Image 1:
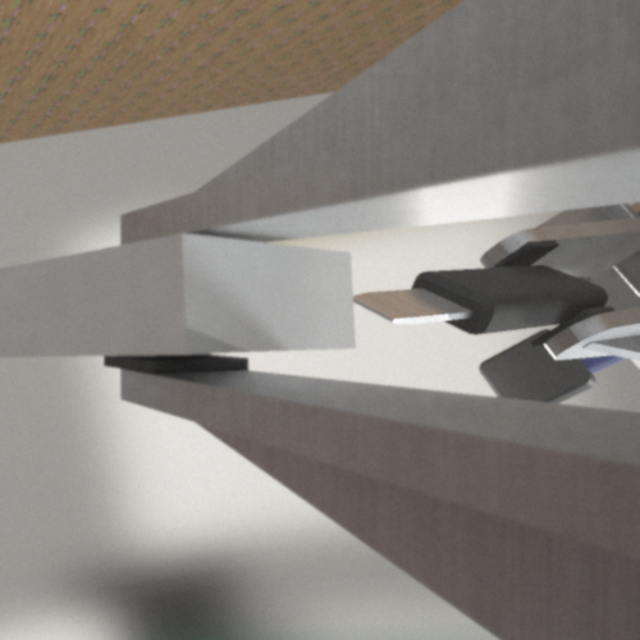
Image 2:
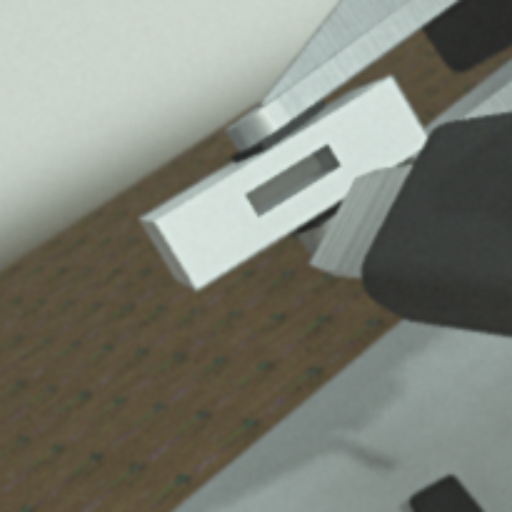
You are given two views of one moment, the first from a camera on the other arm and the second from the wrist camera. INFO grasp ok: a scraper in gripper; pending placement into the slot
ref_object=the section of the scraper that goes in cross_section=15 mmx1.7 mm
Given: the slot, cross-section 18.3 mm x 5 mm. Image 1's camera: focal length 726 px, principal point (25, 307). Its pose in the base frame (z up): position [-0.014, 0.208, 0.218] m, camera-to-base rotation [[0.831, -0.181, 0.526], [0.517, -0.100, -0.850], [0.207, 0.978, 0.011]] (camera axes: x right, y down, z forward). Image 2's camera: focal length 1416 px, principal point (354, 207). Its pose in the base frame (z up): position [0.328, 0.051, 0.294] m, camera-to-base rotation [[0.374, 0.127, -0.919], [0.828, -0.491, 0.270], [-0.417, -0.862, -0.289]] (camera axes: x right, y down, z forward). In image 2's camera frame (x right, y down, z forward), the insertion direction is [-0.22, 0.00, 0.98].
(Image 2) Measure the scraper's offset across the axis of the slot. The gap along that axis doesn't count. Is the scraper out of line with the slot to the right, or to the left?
left
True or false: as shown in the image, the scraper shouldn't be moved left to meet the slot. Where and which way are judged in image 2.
True
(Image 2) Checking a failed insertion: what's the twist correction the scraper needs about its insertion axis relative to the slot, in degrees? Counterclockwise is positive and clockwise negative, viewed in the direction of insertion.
-29°
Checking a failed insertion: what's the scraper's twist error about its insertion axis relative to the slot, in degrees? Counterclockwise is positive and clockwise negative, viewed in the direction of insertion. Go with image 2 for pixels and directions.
29°
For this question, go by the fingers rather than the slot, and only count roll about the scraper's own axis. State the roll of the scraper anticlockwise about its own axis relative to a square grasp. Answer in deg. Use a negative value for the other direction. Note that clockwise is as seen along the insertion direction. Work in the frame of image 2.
-30
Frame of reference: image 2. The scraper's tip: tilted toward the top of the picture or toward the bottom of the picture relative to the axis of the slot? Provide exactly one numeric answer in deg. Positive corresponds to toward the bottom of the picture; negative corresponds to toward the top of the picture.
1
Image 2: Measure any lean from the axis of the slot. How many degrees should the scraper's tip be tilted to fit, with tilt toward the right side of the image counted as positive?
8°
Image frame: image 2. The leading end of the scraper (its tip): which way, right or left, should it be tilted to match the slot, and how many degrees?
Right, 8°
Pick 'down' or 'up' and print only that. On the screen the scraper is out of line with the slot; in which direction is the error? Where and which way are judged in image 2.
down
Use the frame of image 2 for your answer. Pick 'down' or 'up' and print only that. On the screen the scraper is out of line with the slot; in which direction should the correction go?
up
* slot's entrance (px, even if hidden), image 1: (217, 313)
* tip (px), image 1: (370, 309)
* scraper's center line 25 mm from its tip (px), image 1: (431, 303)
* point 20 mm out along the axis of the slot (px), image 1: (283, 314)
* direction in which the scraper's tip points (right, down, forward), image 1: [-0.88, 0.06, -0.48]
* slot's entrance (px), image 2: (293, 180)
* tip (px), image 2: (335, 221)
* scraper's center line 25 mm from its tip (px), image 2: (407, 221)
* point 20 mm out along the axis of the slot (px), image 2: (314, 178)
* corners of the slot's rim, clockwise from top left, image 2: (244, 194), (327, 143), (341, 166), (258, 217)
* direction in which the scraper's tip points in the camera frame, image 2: [-0.36, 0.01, 0.93]
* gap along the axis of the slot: 69.5 mm
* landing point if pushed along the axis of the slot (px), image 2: (257, 217)
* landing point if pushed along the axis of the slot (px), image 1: (178, 304)
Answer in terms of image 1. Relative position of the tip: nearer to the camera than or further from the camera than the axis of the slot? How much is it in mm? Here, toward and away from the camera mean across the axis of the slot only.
9.4 mm further
